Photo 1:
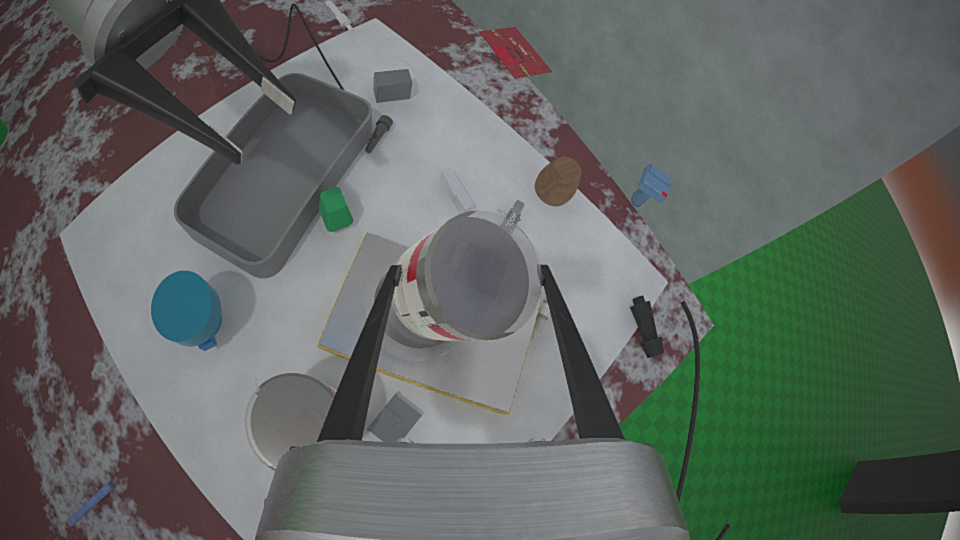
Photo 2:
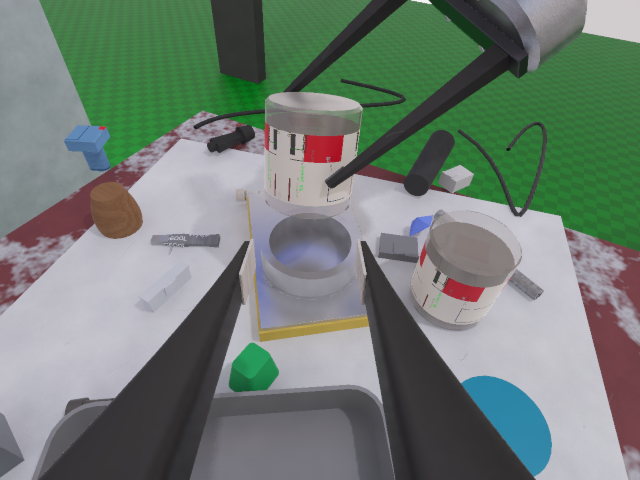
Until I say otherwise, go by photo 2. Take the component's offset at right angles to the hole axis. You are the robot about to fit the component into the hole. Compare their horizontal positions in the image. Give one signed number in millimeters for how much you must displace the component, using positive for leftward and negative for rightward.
-3 mm

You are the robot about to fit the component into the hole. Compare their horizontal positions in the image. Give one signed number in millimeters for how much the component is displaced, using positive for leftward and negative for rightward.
+3 mm

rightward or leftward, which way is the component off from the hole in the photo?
leftward

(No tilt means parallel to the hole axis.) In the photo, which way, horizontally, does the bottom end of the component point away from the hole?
Left

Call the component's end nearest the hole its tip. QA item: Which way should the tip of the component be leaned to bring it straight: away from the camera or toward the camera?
The tip should be leaned 15.8° away from the camera.

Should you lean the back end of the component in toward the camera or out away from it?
toward

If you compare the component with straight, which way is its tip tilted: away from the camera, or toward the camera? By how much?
Toward the camera, 15.8 degrees

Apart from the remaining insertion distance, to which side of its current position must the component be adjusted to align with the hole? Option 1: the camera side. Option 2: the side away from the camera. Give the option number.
1
